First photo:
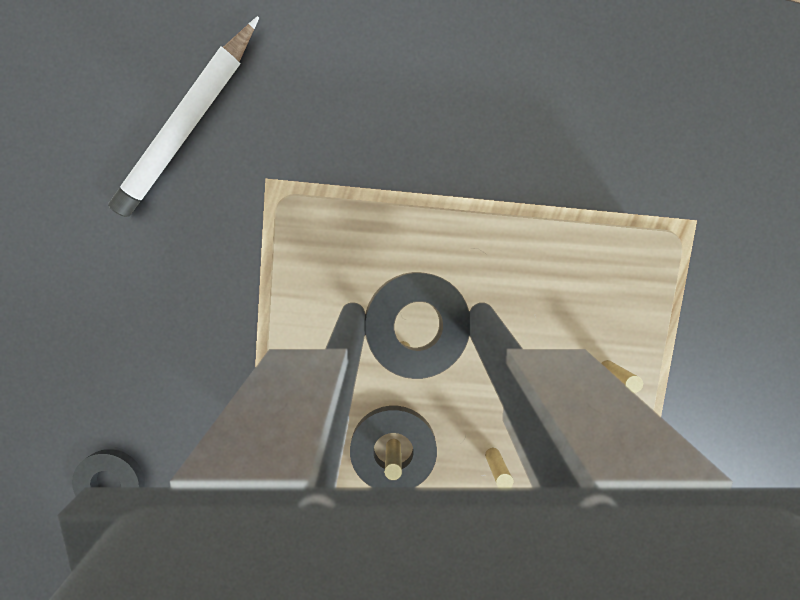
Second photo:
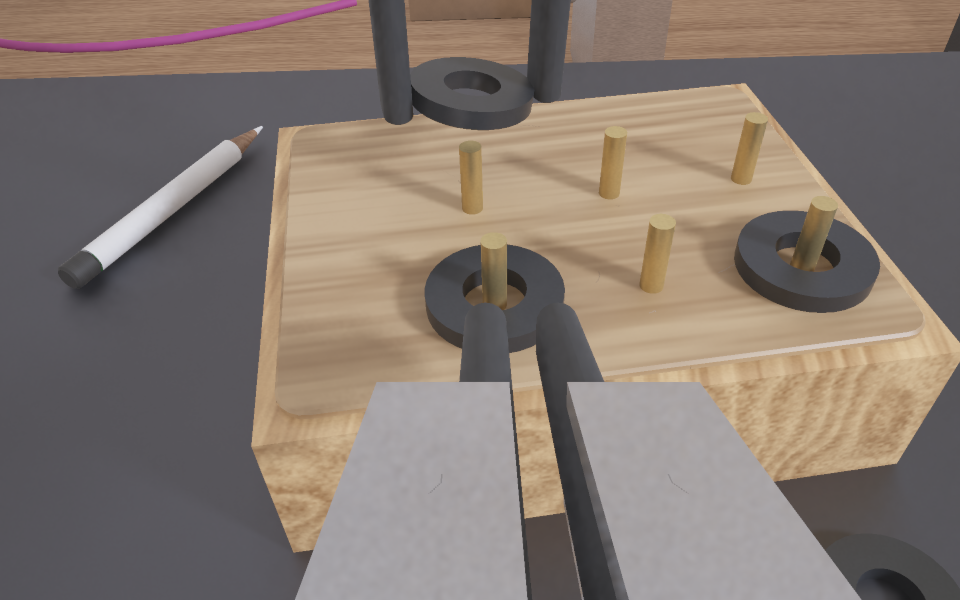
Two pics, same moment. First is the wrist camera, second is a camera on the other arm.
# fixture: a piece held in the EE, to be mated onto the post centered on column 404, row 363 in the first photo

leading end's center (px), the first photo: [415, 323]
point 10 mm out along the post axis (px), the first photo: [404, 370]
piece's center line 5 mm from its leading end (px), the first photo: [418, 326]
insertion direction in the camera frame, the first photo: [0.00, -0.13, 0.99]
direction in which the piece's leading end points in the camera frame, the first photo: [-0.15, -0.10, 0.98]
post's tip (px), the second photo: [470, 146]
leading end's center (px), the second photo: [470, 101]
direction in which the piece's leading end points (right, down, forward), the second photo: [-0.11, 0.76, 0.64]
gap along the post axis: 5.5 mm
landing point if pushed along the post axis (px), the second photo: [471, 117]
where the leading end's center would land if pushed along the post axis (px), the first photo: [415, 321]

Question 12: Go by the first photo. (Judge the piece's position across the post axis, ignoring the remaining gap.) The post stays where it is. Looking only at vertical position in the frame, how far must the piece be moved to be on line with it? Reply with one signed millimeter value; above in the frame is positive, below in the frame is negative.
-15.8 mm

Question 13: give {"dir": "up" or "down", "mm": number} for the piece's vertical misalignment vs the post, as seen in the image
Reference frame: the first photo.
{"dir": "up", "mm": 15.8}

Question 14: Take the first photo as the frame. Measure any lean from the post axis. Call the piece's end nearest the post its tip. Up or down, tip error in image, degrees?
Down 2°

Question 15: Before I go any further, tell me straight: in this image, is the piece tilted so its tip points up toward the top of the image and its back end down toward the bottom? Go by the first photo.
No

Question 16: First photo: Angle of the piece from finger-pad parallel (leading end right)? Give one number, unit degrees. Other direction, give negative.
-8
